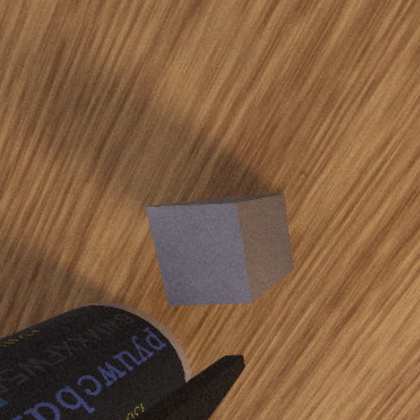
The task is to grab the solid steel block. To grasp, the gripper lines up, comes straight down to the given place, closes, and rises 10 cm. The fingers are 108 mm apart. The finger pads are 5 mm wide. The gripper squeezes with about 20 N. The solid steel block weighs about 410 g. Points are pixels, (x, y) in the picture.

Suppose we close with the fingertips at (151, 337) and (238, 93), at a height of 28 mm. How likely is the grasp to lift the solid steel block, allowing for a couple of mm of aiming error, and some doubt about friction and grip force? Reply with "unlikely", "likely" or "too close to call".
unlikely
